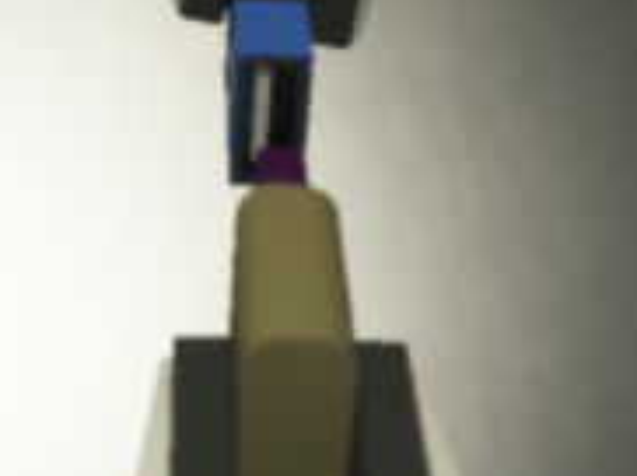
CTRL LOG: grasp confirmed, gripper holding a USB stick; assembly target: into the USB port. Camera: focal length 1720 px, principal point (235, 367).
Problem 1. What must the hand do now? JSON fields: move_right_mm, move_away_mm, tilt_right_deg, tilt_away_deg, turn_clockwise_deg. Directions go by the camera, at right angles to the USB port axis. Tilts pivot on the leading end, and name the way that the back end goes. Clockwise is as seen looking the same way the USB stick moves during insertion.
{"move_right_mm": 0.0, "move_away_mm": 0.0, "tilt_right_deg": 0, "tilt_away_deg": 0, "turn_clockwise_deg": 0}
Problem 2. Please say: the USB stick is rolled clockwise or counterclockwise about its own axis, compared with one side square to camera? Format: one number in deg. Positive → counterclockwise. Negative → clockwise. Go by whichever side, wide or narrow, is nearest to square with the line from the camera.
-8
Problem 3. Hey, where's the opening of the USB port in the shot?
(270, 122)
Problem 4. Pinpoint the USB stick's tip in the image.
(276, 205)
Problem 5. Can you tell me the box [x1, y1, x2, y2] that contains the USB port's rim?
[242, 64, 298, 177]
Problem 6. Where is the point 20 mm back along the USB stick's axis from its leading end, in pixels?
(285, 321)
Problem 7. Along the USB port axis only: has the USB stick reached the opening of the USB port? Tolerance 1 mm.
No
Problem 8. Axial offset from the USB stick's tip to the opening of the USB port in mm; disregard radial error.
18 mm
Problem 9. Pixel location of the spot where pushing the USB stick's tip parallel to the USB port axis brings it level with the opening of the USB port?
(270, 122)
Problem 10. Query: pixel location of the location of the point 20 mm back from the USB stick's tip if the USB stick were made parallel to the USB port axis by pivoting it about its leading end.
(285, 321)
